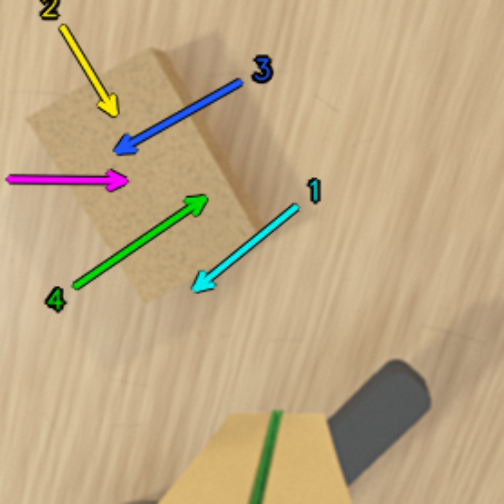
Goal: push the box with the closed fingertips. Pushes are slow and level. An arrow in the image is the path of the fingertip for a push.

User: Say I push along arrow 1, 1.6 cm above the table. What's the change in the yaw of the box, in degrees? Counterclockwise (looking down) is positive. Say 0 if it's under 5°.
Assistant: -36
